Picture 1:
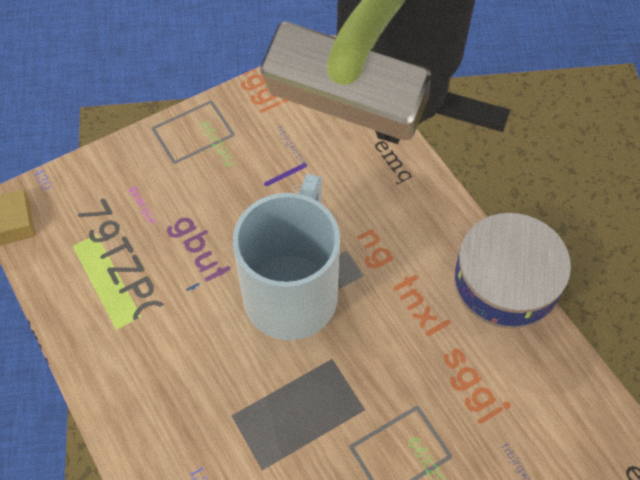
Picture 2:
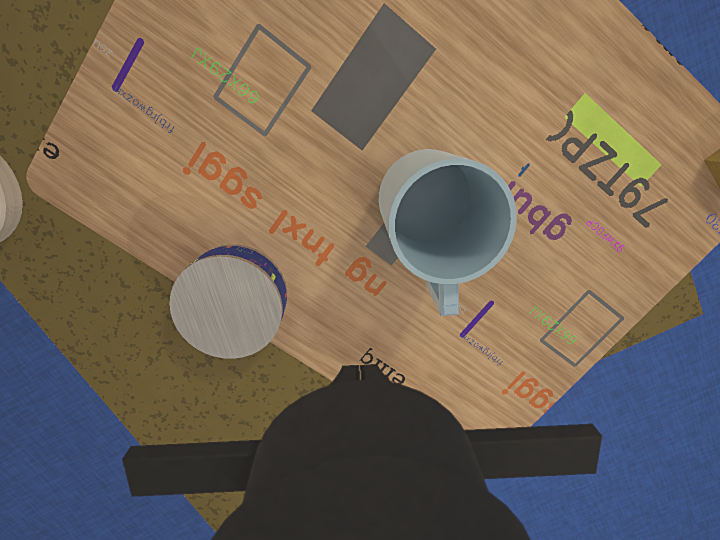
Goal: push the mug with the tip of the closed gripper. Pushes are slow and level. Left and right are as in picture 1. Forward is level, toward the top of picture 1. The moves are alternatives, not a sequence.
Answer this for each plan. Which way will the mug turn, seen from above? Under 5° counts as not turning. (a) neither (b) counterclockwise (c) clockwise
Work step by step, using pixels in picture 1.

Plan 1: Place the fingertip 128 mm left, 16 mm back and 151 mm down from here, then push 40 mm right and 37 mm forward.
Center of mass: (291, 265)
Path: (202, 276) to (258, 232)
Looking along the push, its line passes 33 mm left of the center of mass.
Pushing on the left turns it clockwise.
Answer: c

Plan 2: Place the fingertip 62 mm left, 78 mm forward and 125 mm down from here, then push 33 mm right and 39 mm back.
Center of mass: (291, 265)
Path: (293, 152) to (336, 195)
Looking along the push, its line passes 52 mm left of the center of mass.
Pushing on the left turns it clockwise.
Answer: c
